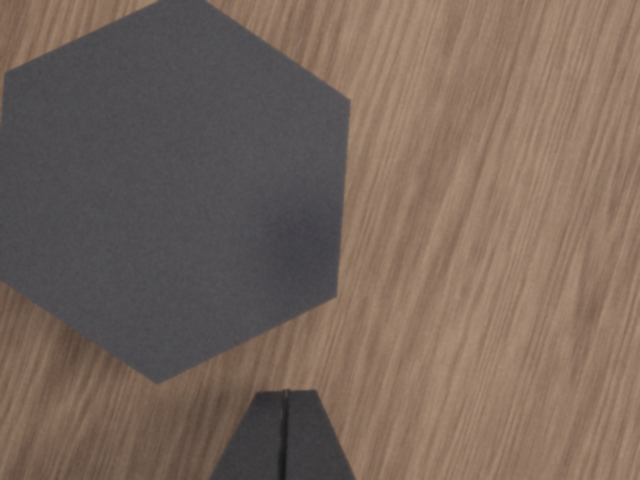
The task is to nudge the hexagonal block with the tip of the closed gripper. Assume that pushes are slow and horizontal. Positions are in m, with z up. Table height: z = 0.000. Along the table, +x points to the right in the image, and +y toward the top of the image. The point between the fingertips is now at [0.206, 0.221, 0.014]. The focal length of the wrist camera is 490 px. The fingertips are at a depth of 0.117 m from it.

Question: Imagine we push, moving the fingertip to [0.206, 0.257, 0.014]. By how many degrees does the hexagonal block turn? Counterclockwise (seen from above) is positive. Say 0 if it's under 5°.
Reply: 14

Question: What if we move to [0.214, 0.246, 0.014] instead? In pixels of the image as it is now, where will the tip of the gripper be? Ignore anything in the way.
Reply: [320, 302]

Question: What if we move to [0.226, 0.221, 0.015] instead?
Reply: [368, 404]

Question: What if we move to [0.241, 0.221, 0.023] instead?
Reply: [441, 416]
